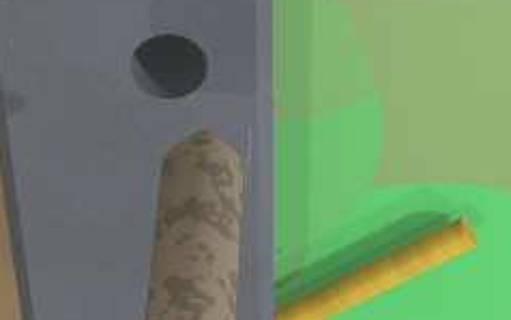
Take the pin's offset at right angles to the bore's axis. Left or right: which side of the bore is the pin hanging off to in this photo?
right

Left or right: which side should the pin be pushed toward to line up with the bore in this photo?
left

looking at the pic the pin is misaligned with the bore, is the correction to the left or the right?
to the left

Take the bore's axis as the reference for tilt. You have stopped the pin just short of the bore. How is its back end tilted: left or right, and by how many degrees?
Left, 4°

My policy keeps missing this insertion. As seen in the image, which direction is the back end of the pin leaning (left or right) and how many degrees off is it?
Left, 4 degrees
